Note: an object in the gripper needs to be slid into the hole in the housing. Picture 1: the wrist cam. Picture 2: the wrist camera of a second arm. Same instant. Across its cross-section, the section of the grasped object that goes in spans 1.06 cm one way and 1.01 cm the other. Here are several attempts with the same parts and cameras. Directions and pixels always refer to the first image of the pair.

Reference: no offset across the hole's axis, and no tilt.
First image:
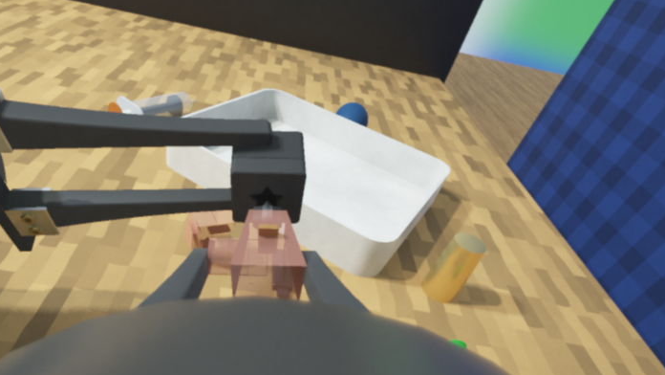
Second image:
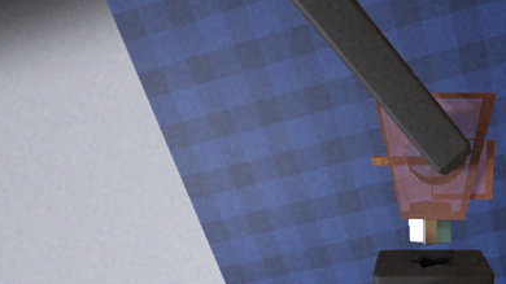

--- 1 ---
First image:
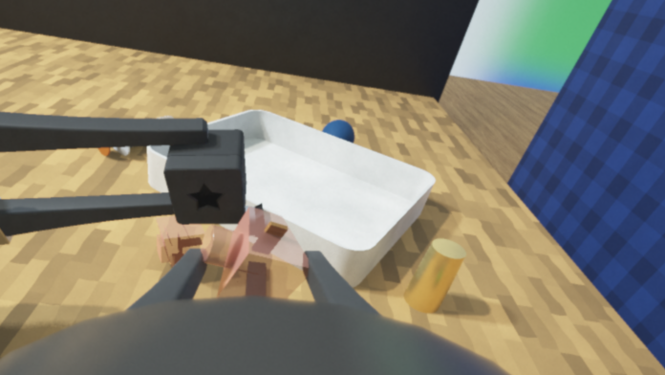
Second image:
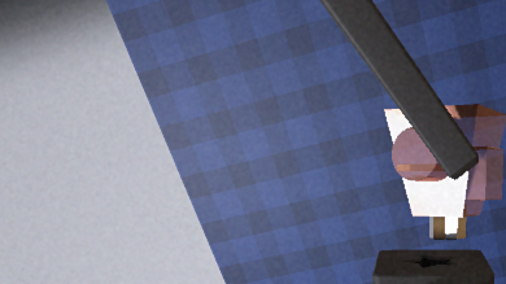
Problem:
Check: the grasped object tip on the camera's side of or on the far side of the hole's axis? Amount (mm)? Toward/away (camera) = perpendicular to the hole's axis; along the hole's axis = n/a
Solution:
2 mm to the far side
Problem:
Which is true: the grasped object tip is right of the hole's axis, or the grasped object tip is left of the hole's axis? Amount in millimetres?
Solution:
19 mm right
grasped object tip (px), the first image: [255, 211]
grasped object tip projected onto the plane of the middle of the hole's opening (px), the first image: [255, 208]

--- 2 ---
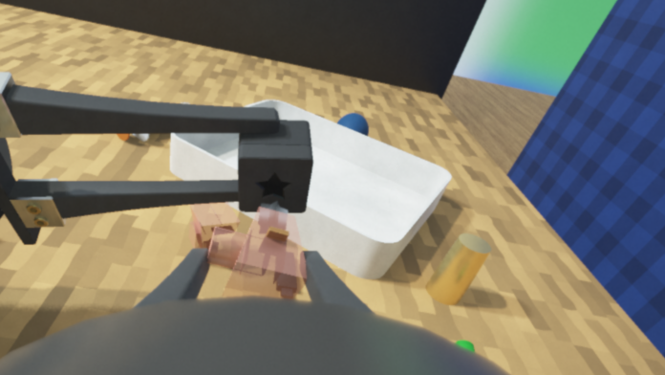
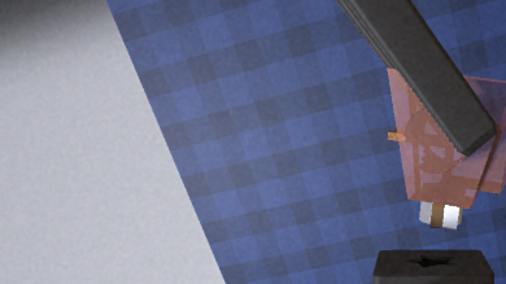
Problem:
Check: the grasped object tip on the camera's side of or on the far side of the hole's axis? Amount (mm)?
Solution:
2 mm to the far side
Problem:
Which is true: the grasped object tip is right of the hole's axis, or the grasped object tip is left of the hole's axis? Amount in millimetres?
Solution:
0 mm
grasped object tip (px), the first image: [273, 209]
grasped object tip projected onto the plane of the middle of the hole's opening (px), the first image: [273, 191]

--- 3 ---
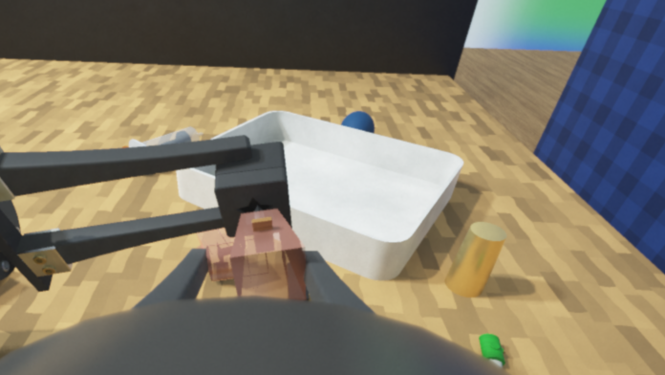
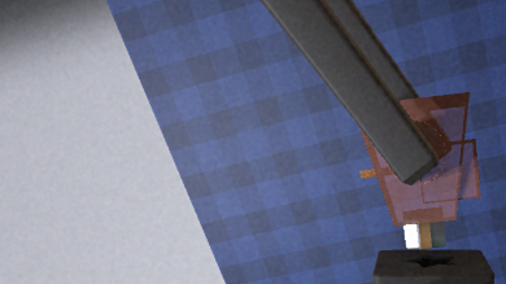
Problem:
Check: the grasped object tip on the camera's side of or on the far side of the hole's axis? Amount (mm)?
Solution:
1 mm to the camera's side
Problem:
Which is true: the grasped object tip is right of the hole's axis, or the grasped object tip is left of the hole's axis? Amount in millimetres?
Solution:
1 mm right
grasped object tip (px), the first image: [259, 215]
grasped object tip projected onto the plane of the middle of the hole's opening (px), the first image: [258, 209]

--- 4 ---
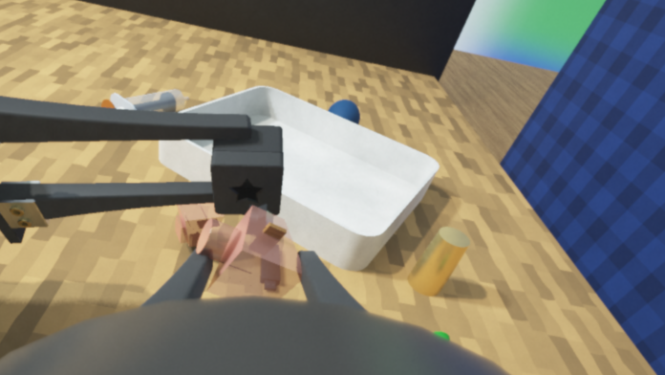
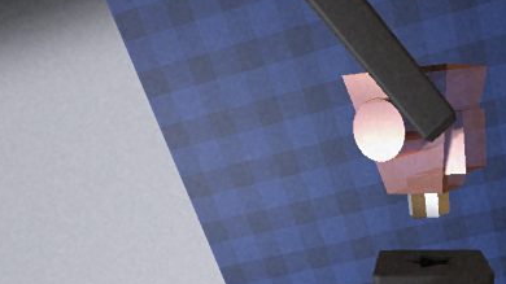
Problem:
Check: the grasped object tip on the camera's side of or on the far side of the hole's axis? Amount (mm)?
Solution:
1 mm to the camera's side
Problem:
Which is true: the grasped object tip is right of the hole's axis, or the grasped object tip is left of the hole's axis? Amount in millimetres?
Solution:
5 mm right
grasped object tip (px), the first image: [259, 212]
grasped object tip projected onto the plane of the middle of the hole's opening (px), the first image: [259, 191]

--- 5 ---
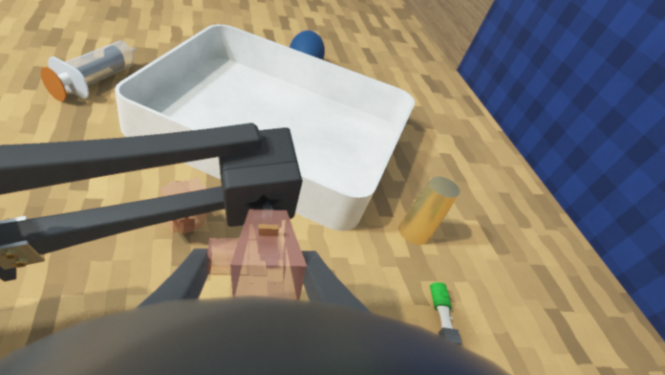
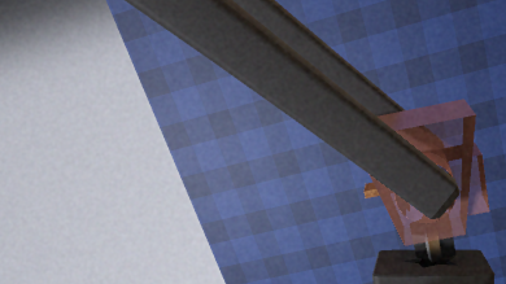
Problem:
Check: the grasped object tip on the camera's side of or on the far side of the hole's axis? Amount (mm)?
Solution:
2 mm to the far side
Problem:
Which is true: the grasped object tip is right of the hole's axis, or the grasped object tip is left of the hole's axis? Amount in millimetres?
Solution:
1 mm right
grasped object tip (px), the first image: [267, 210]
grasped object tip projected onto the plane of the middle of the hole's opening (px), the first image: [266, 207]
